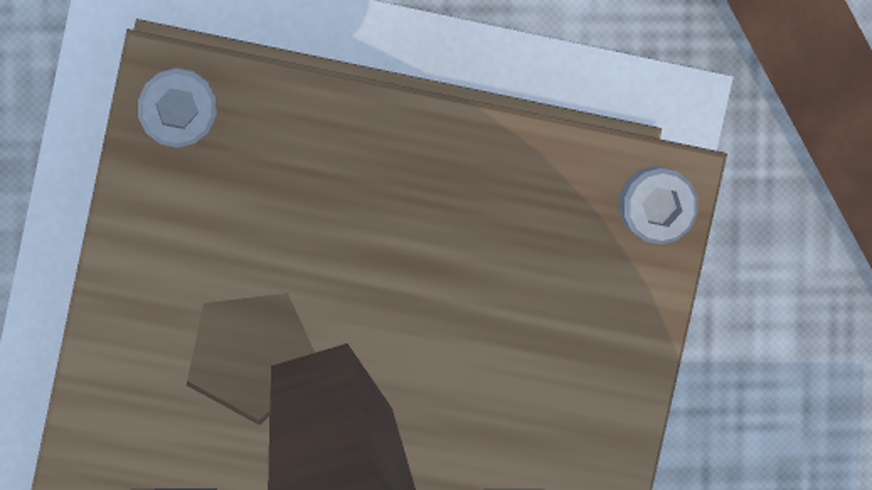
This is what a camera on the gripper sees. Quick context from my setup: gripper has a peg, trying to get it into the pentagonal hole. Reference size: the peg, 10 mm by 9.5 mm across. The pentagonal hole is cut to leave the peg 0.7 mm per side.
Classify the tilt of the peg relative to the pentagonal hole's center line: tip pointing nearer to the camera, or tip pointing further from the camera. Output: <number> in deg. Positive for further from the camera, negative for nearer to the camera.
3
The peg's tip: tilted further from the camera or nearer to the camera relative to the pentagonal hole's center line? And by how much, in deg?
3° further
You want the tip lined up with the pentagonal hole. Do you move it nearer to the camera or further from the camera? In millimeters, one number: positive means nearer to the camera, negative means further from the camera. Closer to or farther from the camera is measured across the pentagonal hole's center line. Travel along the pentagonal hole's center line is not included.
1.8
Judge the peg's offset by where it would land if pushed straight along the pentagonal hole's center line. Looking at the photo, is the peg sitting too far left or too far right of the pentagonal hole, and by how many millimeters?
Too far right, 5.0 mm
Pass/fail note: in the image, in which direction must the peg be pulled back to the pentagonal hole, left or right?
Left
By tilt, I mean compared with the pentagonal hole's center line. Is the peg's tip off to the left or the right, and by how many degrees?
The right, 2°
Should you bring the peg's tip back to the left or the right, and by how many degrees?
The left, 2°
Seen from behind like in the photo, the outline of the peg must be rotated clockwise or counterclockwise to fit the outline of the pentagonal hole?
clockwise
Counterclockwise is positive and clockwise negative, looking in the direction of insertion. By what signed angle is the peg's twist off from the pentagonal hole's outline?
+10°
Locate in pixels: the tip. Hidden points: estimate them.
[324, 404]
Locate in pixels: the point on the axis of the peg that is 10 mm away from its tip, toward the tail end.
[328, 440]
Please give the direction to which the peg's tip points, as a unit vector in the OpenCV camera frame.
[-0.03, -0.01, 1.00]
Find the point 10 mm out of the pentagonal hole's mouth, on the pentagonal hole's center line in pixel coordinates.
[256, 388]
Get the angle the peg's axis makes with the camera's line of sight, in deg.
15
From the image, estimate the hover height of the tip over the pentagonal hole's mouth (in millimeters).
12.0
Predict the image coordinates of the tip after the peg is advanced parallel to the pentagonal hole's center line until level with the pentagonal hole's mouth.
[312, 363]
